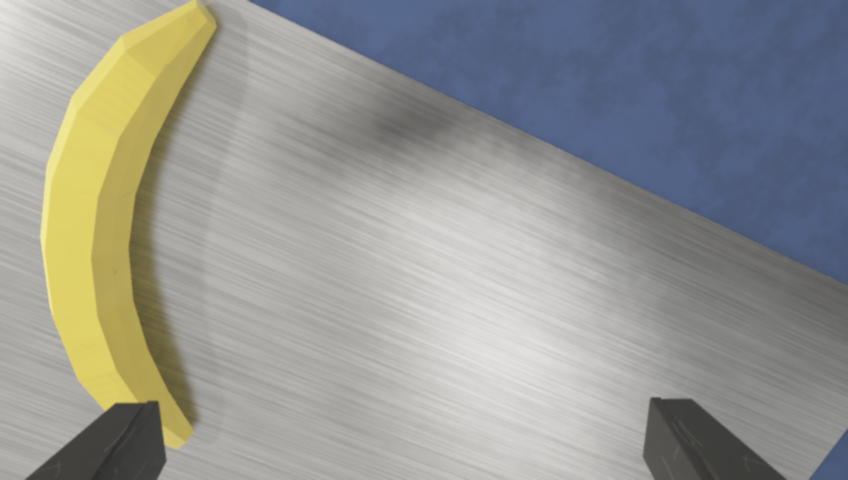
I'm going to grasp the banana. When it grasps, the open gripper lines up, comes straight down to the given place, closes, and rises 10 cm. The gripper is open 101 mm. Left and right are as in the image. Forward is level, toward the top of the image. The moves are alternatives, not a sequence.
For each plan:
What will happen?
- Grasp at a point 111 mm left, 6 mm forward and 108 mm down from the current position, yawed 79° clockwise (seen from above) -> A finger hits the banana on the way in.
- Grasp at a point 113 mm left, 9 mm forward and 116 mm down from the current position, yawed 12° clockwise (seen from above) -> It's held firmly, and lifts cleanly.
